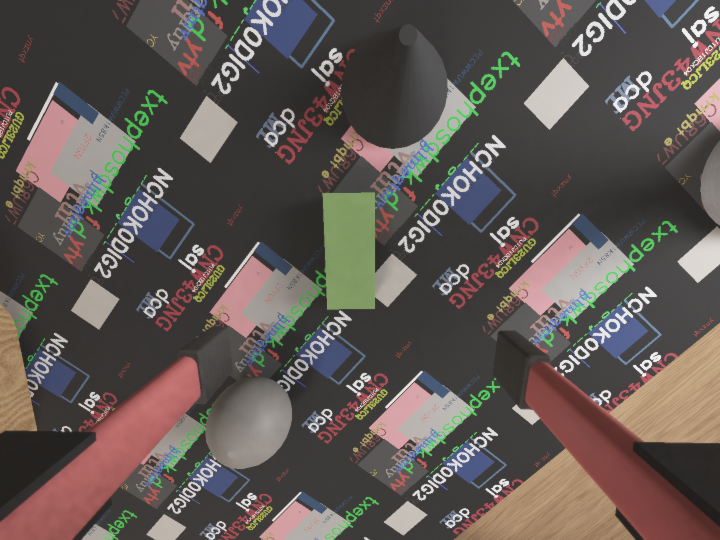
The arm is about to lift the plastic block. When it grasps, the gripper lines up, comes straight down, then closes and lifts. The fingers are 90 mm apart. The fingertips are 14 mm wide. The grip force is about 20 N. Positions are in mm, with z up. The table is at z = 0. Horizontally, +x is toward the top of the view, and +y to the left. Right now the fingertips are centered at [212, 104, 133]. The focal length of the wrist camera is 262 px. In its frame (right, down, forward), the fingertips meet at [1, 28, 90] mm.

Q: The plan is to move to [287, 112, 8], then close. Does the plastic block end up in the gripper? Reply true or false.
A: false

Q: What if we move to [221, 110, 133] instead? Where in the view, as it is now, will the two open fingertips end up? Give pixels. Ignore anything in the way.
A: [210, 323] and [479, 326]

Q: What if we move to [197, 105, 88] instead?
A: [274, 331] and [447, 333]

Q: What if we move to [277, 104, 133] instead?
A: [208, 144] and [519, 145]

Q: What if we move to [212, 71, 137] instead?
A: [324, 355] and [600, 359]
